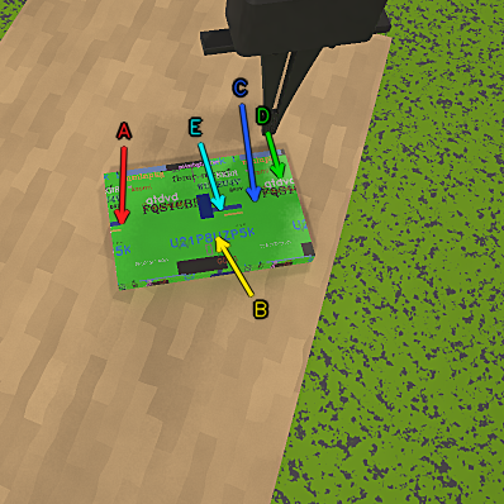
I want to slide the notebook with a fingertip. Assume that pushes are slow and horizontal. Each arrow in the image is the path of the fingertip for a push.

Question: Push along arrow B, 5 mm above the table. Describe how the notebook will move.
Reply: It slides along with almost no turn.
